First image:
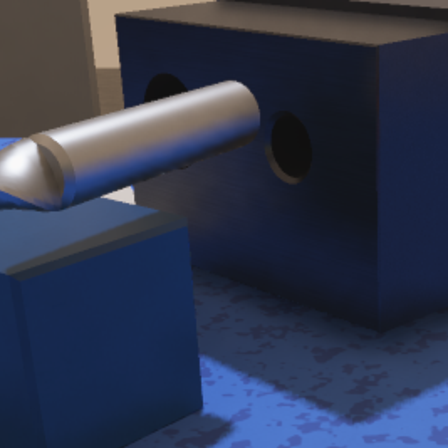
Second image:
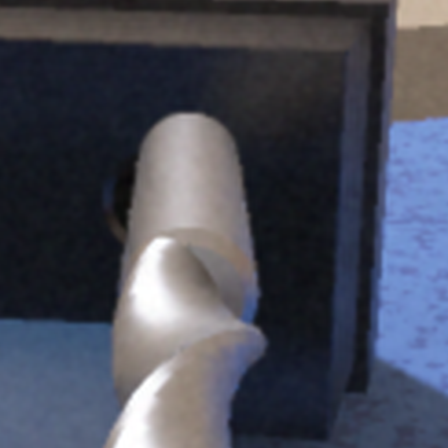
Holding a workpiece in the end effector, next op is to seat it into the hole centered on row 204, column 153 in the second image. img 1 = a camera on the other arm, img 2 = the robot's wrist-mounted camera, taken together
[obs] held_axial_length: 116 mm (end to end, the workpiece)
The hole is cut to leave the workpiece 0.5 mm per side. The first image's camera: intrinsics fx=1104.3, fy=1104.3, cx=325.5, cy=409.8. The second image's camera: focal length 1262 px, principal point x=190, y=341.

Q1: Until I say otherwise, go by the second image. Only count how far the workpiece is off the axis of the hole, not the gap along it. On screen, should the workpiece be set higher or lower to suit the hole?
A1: lower
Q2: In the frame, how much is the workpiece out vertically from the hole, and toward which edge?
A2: 12 mm, toward the top edge
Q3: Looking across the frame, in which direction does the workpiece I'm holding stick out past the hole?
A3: To the right.
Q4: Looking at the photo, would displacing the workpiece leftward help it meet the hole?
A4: Yes
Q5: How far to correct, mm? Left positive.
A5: 10 mm
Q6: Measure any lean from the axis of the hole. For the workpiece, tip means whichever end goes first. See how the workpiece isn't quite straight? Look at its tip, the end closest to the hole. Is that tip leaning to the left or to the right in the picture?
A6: Left
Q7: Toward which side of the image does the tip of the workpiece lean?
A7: Left
